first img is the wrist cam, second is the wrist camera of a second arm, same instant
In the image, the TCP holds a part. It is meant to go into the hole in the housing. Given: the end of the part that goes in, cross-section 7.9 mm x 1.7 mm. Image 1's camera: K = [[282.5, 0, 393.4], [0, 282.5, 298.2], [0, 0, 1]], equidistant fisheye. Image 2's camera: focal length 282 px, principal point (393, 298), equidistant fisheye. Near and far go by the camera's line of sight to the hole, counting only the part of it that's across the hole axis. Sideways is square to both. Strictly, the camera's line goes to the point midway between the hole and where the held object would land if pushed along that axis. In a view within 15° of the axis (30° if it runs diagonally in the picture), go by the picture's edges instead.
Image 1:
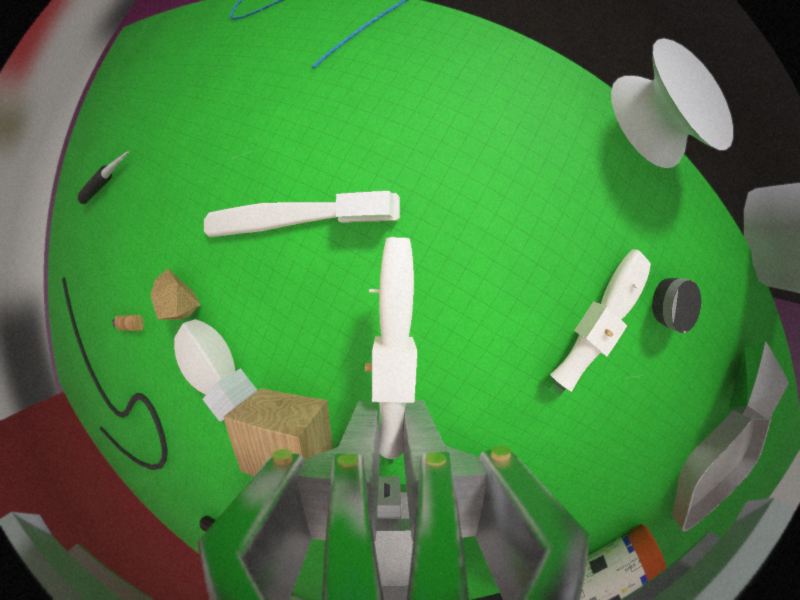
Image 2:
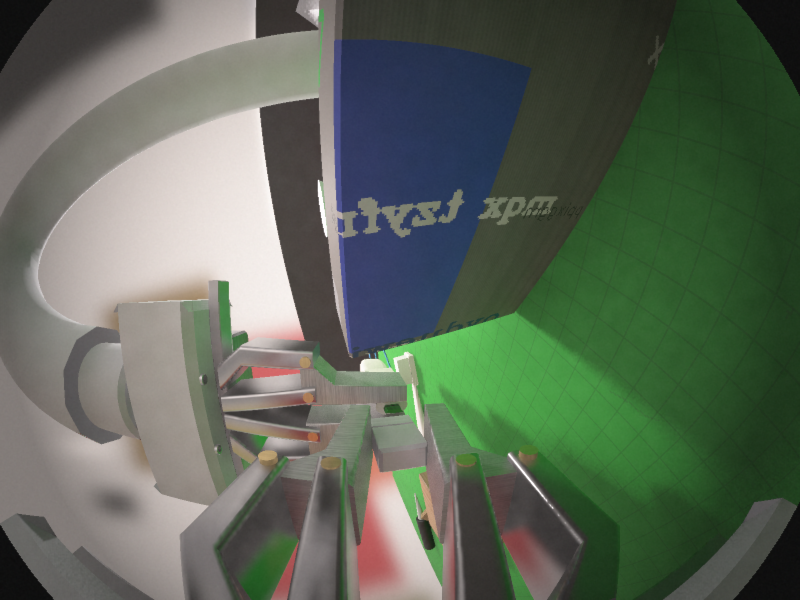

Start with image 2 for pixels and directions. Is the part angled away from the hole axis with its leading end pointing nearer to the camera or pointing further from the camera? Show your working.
Leading end at (394, 411)
50 mm back along its center line: (376, 375)
If it were straight, that would be at (376, 378)
The difference has a component of 3.2 px nearer to the camera
At about 1.56 px/mm, that's 3.2 / 1.56 = 2.1 mm
Its rear end leans asin(2.1 / 50) = 2° that way, so its leading end points further from the camera
Answer: further
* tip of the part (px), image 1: (390, 458)
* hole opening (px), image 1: (386, 490)
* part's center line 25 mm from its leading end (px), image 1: (392, 398)
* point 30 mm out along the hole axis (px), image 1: (384, 424)
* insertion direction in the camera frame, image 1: [0.01, 0.99, 0.11]
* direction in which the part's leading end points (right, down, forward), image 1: [-0.03, 0.99, 0.11]
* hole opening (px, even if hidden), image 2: (389, 427)
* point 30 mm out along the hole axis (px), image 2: (377, 400)
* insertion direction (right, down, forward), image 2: [0.21, 0.02, -0.98]
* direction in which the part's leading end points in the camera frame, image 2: [0.22, 0.06, -0.97]
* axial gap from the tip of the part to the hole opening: 12.0 mm
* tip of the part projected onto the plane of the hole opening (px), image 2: (401, 422)
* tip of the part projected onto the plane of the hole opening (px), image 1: (391, 481)
